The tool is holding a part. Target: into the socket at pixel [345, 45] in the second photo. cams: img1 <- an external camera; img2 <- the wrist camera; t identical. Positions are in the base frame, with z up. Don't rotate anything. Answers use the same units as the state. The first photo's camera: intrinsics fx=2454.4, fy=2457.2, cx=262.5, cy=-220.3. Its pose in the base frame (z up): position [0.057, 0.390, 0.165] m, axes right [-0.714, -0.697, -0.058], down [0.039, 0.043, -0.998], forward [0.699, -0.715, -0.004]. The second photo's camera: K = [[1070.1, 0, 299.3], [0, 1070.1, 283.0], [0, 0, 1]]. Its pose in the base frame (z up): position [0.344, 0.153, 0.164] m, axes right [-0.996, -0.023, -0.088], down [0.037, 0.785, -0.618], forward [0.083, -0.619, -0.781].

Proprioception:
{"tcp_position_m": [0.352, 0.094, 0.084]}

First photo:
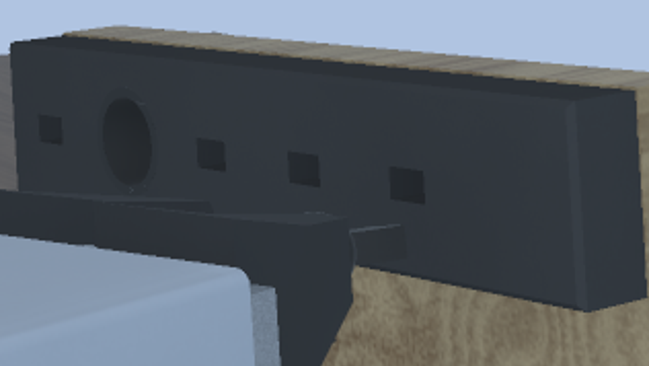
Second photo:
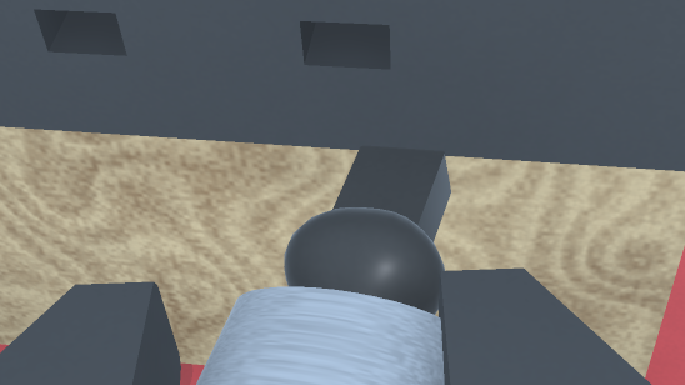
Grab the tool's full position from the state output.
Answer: [0.352, 0.094, 0.084]
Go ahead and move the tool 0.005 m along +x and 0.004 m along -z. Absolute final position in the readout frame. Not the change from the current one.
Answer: [0.357, 0.094, 0.080]
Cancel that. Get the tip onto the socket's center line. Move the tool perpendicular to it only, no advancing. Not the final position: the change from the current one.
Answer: [0.008, -0.001, 0.008]
